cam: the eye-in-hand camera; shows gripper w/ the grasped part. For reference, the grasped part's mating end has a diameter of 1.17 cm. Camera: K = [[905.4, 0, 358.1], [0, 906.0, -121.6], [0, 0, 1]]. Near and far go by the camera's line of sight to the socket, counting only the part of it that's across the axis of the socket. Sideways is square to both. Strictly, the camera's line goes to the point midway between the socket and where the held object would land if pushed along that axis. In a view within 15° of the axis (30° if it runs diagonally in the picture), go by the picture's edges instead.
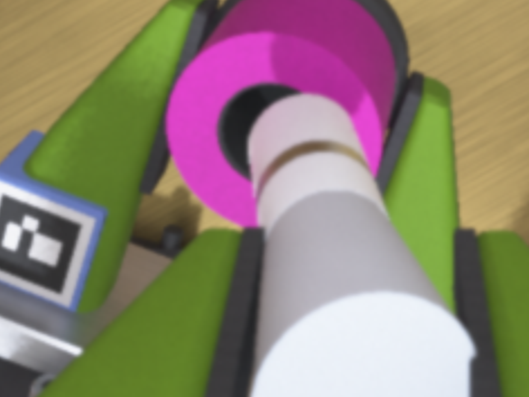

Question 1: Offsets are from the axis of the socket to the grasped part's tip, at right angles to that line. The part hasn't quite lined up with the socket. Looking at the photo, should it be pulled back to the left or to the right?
It should be pulled back to the left.
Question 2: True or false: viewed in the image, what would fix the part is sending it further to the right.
False
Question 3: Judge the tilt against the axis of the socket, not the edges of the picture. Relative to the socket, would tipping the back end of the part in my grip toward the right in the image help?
No
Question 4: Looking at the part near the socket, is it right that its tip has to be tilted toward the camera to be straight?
Yes
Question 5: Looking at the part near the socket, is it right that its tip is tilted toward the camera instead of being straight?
No
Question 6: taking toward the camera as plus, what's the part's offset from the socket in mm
+3.9 mm
